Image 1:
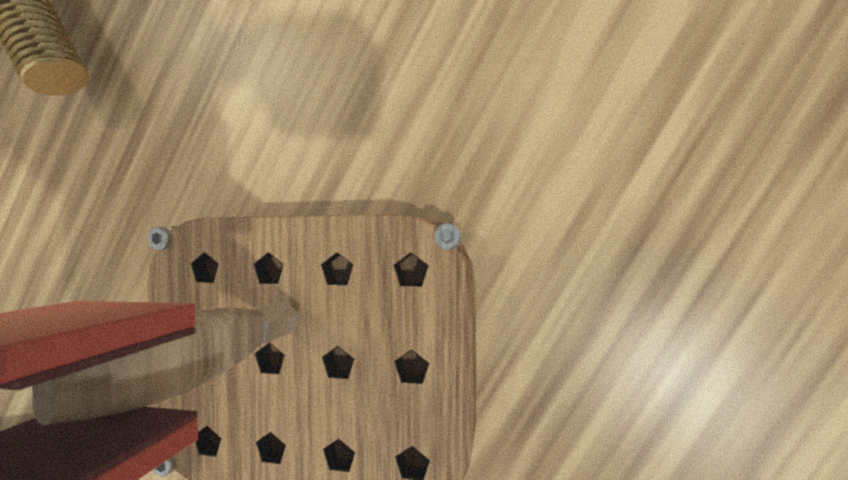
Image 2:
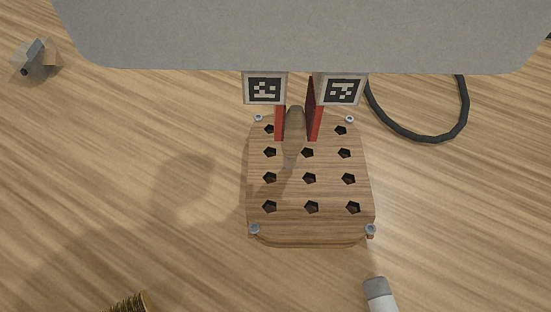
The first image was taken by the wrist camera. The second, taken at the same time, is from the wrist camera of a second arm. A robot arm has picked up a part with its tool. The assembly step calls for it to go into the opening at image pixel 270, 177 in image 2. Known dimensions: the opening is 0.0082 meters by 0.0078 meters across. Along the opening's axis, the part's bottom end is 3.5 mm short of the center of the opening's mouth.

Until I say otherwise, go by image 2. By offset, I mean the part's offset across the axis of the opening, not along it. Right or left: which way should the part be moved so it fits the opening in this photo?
left
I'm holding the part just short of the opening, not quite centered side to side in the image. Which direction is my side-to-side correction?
Leftward.
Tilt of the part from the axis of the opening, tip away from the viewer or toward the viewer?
Away
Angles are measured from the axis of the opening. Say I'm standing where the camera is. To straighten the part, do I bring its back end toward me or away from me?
Away
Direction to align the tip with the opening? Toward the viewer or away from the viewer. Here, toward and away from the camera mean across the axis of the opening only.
Toward
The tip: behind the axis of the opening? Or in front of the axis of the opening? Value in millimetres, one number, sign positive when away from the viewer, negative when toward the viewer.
+7.6
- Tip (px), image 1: (285, 317)
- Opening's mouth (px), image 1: (268, 269)
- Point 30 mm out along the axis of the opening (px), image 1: (173, 284)
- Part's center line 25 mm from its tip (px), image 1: (205, 344)
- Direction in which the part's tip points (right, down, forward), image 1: [0.25, -0.01, 0.97]
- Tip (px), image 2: (289, 164)
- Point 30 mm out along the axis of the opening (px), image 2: (271, 146)
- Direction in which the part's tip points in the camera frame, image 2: [-0.02, 0.54, 0.84]
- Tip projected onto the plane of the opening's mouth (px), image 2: (289, 168)
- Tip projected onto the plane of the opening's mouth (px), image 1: (293, 314)
